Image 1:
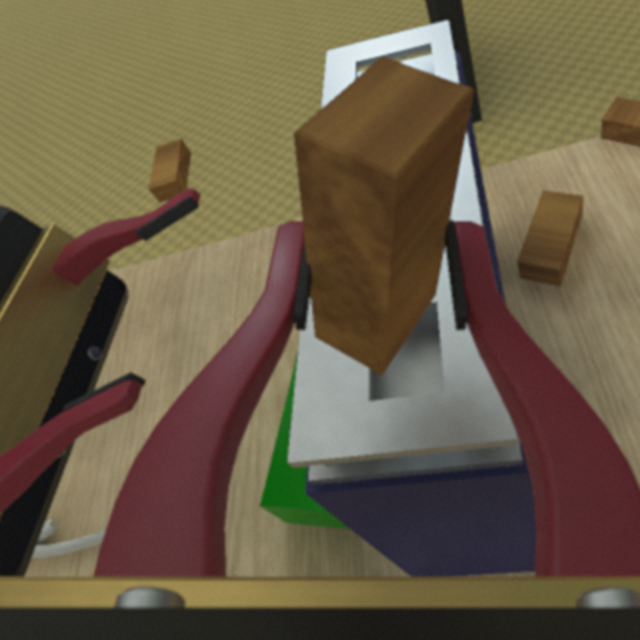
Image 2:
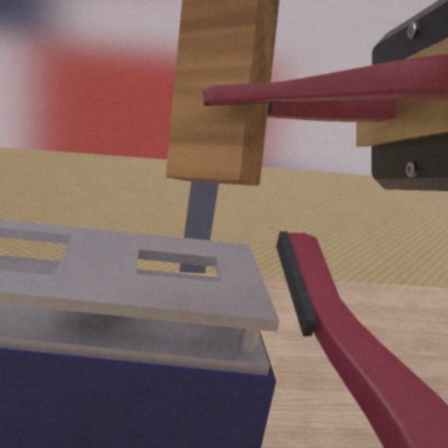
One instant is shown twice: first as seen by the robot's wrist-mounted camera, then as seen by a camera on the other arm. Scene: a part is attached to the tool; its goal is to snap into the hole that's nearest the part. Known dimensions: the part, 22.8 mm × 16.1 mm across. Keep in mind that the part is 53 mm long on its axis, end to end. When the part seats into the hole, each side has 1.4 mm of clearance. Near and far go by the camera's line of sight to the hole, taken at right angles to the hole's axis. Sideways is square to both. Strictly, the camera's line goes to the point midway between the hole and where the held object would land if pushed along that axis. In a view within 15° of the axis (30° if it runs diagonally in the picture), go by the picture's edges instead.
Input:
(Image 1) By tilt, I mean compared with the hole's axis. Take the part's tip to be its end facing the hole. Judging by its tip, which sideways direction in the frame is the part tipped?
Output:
Left
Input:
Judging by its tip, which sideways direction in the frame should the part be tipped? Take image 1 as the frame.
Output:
Right
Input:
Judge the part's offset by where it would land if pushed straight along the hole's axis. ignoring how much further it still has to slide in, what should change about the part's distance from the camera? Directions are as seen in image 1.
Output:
make it farther
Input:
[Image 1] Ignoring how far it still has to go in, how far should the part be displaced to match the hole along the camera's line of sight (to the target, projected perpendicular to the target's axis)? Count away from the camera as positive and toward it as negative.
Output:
+6 mm
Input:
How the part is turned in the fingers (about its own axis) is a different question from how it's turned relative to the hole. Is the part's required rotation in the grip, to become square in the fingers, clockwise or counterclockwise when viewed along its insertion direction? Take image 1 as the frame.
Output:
Counterclockwise
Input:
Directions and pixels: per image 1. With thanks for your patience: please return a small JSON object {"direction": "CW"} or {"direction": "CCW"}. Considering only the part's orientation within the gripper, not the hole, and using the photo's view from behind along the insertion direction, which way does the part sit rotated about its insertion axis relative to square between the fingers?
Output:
{"direction": "CW"}
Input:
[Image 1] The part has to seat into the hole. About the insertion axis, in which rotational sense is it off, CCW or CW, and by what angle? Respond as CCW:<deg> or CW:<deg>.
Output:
CW:32
